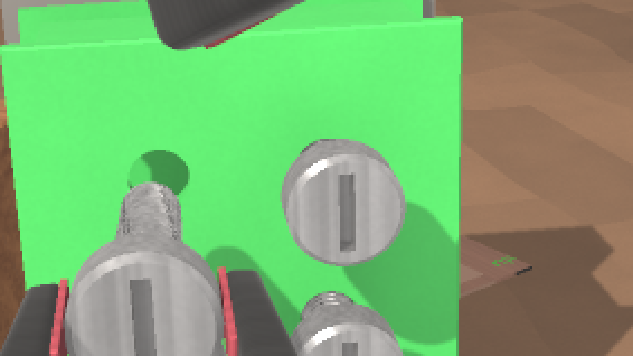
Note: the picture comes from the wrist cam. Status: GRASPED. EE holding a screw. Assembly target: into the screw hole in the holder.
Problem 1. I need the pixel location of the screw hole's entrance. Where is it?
(159, 179)
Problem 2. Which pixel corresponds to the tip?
(150, 210)
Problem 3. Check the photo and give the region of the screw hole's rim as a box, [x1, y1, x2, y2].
[128, 149, 190, 208]
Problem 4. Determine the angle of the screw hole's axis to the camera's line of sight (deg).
20
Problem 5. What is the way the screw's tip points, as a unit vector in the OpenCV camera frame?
[-0.05, -0.20, 0.98]
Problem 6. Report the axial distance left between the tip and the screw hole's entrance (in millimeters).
11
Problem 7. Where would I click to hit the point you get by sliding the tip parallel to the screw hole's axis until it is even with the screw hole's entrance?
(149, 179)
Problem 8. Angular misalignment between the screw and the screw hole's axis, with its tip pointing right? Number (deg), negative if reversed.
1
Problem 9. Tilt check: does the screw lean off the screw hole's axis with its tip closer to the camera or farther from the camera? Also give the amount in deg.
6° farther
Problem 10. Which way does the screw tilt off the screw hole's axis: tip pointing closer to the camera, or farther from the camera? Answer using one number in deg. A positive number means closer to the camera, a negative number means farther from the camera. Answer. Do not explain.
-6
